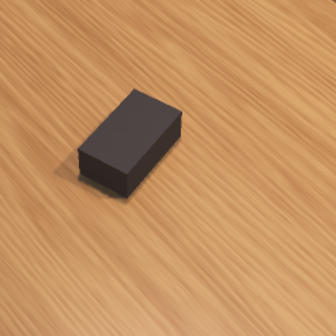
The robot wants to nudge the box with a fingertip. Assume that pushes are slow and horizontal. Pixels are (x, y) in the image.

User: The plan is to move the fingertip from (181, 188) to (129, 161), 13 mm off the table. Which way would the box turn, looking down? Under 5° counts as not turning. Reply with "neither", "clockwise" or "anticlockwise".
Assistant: clockwise
